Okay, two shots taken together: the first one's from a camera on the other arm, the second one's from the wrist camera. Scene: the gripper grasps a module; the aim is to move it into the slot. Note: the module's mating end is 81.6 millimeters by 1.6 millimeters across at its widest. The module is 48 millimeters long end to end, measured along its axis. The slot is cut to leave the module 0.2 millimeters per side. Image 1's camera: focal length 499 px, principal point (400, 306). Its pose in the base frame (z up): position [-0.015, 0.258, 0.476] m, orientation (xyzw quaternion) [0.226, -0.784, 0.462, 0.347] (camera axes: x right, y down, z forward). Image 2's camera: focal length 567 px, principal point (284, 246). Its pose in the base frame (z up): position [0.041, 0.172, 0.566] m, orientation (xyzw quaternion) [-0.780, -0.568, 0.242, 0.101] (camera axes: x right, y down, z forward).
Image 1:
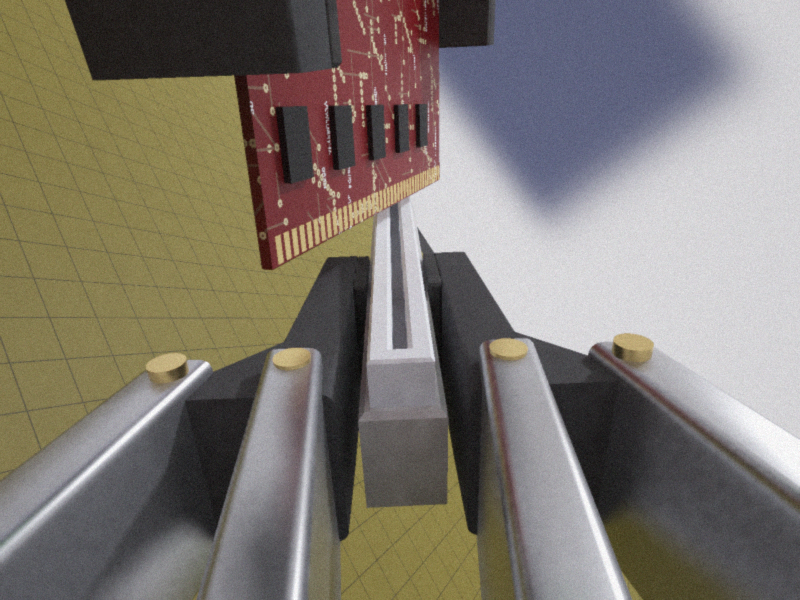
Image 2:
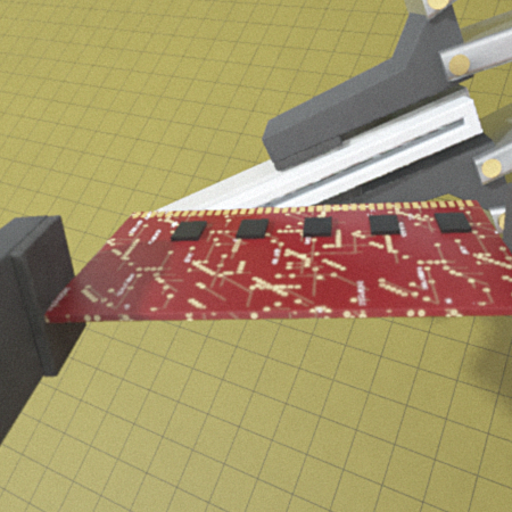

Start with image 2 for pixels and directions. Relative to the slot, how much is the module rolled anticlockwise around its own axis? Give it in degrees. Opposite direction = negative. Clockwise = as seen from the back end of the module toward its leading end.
-20
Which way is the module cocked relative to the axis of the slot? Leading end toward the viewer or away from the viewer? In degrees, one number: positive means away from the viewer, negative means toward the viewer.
-1
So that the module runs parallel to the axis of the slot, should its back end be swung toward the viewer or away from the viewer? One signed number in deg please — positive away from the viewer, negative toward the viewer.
-1
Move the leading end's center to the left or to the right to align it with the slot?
Right
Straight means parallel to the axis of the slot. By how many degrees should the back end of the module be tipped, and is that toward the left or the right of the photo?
6°, toward the right.
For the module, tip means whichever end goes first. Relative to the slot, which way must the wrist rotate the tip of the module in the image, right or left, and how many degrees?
Left, 6 degrees
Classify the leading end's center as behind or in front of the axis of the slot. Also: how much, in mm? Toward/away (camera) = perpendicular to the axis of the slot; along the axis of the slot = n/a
Behind, 2.7 mm
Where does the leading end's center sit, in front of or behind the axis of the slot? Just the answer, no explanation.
Behind
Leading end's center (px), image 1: (382, 208)
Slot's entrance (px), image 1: (395, 234)
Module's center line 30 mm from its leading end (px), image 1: (374, 37)
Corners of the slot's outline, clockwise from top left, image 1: (389, 183), (396, 183), (407, 339), (391, 340)
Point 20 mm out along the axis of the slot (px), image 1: (390, 127)
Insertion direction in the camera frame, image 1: [0.04, 0.88, 0.47]
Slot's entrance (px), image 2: (304, 191)
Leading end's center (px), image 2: (299, 209)
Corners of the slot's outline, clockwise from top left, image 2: (159, 250), (458, 120), (461, 128), (162, 257)
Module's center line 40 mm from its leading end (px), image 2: (285, 290)
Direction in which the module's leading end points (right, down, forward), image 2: [0.08, -0.41, 0.91]
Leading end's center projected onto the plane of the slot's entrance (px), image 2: (298, 203)
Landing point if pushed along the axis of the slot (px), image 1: (384, 230)
